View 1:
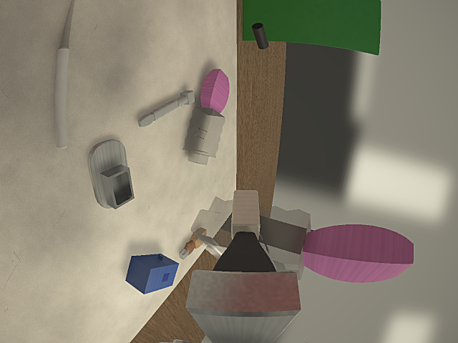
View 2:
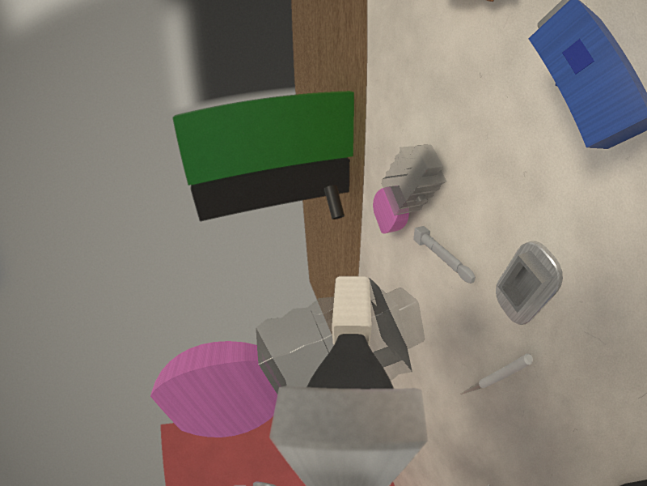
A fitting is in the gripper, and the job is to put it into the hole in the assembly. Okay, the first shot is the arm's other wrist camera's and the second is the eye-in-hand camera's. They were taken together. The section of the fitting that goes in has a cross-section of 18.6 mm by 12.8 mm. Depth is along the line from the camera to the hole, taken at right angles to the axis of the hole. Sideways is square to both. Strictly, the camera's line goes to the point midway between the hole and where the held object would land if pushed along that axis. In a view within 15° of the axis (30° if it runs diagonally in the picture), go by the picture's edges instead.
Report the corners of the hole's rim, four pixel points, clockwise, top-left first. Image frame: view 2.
(519, 260), (537, 283), (517, 308), (501, 287)

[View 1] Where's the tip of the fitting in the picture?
(202, 227)

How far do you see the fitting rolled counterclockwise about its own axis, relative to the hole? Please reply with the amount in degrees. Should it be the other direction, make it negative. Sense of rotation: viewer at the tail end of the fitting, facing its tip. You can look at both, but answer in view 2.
29

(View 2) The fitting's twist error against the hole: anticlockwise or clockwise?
The twist error is anticlockwise.

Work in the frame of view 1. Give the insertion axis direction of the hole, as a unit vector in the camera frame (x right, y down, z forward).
[-0.90, -0.22, 0.39]

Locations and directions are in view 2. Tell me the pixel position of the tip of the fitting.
(413, 313)

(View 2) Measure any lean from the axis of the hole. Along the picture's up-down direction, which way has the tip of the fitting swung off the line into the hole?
Upward

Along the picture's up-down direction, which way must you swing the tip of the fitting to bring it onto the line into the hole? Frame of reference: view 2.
Downward

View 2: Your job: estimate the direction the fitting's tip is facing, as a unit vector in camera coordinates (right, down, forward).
[0.92, -0.36, 0.16]

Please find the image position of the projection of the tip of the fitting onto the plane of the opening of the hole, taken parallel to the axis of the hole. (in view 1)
(128, 194)

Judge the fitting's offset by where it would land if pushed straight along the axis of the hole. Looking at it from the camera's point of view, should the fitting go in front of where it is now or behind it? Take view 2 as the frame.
behind

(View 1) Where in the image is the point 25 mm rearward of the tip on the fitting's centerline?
(246, 238)

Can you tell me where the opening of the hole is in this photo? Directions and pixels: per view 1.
(122, 188)

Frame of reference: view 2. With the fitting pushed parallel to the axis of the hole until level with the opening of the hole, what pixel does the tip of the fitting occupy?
(519, 270)

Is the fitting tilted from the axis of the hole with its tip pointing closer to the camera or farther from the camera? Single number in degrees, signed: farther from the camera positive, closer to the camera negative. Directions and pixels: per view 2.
-8

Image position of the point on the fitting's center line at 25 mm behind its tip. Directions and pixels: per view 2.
(349, 343)

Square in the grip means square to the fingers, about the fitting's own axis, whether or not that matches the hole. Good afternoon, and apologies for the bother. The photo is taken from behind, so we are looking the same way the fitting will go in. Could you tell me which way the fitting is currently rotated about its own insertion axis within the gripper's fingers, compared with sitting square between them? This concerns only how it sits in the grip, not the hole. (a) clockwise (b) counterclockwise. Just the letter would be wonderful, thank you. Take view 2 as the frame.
b

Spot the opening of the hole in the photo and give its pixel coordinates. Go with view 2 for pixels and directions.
(518, 285)

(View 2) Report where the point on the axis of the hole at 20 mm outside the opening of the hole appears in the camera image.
(490, 298)

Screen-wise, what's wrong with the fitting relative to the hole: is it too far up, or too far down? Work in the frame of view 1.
It's too far down on the screen.
